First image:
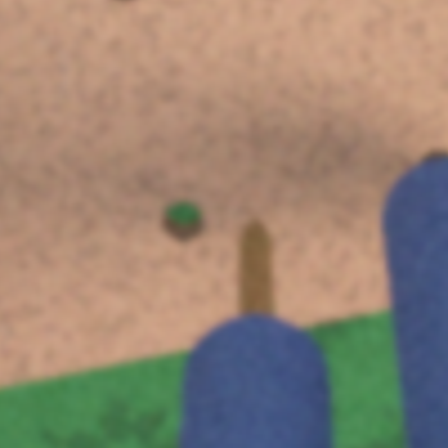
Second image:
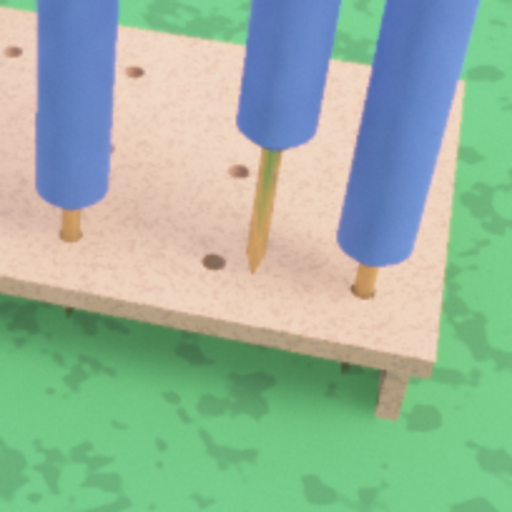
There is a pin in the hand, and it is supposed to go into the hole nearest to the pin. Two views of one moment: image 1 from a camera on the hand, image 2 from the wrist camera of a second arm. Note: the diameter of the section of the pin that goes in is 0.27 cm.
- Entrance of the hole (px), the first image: [183, 221]
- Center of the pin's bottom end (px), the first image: [255, 219]
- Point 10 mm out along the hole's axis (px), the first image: [180, 281]
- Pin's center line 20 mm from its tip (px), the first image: [256, 344]
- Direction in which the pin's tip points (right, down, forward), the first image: [0.02, -0.23, 0.97]
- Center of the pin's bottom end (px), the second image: [252, 273]
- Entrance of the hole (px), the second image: [213, 262]
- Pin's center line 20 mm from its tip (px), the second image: [271, 156]
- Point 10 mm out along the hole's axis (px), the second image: [221, 206]
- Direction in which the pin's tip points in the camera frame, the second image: [0.00, 0.72, 0.70]
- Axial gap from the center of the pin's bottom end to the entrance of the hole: 0 mm
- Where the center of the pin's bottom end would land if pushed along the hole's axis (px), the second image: [252, 274]
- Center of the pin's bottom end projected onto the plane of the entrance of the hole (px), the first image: [255, 218]
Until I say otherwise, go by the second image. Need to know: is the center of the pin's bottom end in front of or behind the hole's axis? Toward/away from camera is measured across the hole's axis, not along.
In front
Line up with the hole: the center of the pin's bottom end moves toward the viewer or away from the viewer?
Away
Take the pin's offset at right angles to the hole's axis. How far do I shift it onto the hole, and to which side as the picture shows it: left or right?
5 mm to the left
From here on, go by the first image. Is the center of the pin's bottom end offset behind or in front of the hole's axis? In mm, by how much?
0 mm
